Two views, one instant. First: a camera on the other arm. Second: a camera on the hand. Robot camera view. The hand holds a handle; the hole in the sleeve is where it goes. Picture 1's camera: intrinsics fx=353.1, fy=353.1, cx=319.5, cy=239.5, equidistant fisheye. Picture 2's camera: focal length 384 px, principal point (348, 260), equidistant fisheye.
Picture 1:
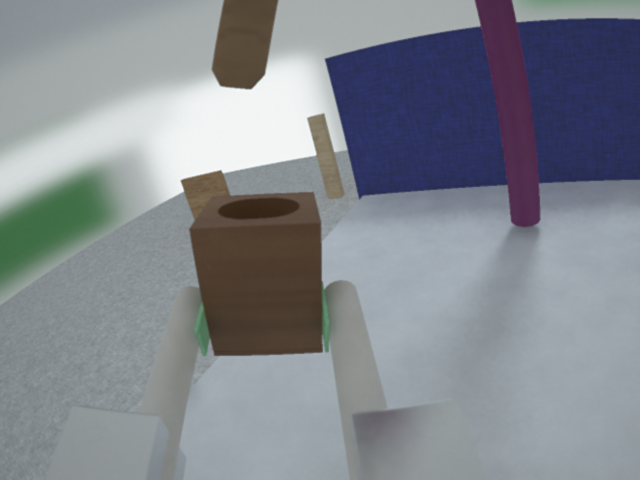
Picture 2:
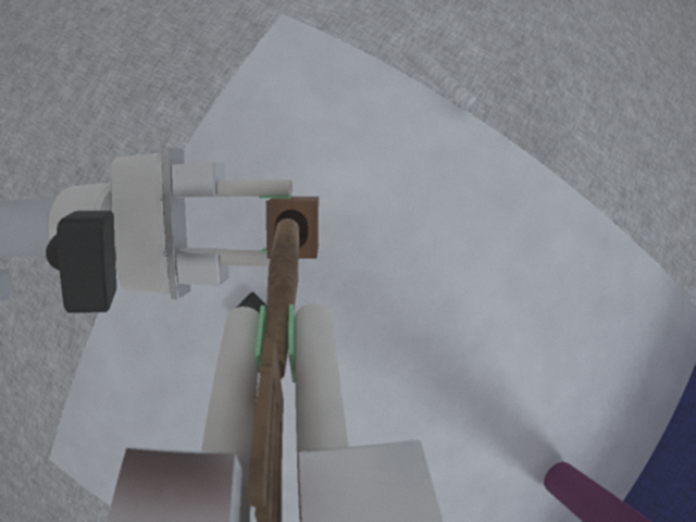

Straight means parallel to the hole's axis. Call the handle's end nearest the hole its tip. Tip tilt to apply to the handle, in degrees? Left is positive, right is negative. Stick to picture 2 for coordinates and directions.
-4°
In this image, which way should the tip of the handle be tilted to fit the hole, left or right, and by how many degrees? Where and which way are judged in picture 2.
Right, 4 degrees
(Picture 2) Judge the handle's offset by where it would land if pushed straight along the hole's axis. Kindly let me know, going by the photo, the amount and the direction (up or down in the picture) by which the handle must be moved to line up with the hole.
Down, 4.1 mm
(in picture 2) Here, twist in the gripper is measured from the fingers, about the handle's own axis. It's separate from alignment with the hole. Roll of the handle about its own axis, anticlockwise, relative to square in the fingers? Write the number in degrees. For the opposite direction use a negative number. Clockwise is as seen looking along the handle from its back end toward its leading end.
0
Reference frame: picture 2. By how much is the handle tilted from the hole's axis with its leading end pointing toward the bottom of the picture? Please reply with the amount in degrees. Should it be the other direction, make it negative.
-10
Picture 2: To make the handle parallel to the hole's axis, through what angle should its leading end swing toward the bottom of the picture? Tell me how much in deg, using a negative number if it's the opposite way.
10
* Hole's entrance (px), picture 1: (258, 207)
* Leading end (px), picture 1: (235, 88)
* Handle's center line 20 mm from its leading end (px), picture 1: (248, 11)
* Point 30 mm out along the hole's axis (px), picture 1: (252, 89)
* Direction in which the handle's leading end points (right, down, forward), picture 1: [-0.15, 0.94, 0.32]
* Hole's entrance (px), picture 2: (291, 230)
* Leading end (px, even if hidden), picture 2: (288, 230)
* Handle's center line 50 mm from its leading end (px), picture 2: (282, 281)
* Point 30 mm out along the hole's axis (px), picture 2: (284, 240)
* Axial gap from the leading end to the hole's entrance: 30.6 mm
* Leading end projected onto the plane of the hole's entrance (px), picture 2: (294, 222)
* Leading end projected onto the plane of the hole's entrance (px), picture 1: (243, 206)
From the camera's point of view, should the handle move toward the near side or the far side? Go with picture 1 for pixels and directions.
Toward the near side.
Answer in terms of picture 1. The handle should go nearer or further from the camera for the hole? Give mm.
Nearer, 2.3 mm.
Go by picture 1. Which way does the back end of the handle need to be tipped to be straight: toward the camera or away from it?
The back end needs to be tipped toward the camera.
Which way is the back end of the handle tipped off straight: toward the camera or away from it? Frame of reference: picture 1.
The back end is tipped away from the camera.
